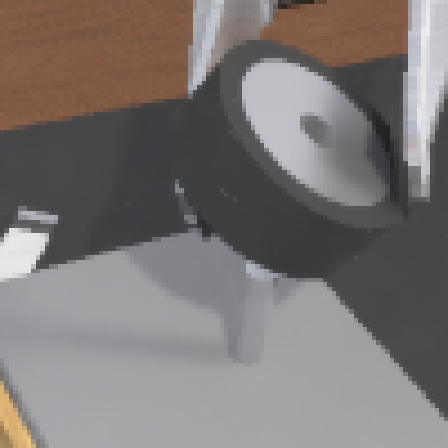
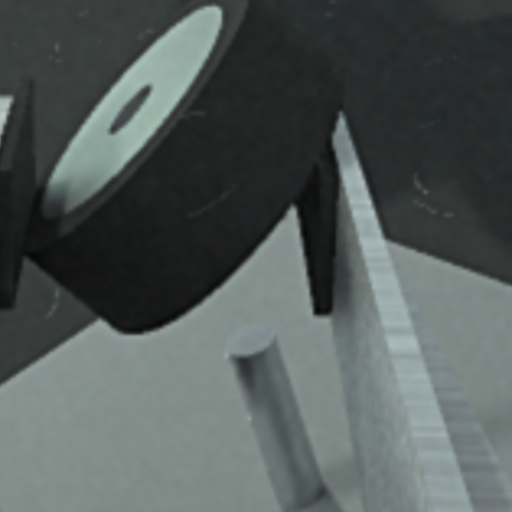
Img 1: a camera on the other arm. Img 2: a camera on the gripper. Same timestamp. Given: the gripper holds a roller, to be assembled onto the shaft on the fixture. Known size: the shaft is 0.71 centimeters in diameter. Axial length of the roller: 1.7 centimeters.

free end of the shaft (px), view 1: [262, 269]
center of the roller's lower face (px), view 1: [260, 187]
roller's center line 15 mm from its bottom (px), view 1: [309, 139]
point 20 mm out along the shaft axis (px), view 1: [276, 193]
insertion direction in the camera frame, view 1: [0.04, 0.71, 0.70]
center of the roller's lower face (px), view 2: [227, 192]
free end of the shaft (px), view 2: [249, 339]
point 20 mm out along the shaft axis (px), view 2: [207, 212]
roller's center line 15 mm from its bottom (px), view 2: [143, 120]
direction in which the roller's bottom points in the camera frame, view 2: [0.74, 0.65, 0.15]
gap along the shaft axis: 22 mm
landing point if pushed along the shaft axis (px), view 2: [272, 330]
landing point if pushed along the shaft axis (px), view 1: [246, 269]
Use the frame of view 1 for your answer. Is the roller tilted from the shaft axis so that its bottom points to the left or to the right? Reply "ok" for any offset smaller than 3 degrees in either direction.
left
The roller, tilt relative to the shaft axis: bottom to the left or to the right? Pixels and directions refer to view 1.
left
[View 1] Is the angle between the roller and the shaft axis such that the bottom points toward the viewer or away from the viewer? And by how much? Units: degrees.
away, 2 degrees
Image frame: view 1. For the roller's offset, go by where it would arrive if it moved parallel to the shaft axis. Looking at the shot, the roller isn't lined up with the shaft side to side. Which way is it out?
Left
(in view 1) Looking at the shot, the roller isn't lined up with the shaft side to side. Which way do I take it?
Right
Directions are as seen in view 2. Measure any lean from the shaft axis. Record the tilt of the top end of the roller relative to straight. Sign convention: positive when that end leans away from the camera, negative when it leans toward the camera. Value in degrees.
6°
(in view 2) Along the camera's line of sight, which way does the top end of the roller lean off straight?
Away from the camera
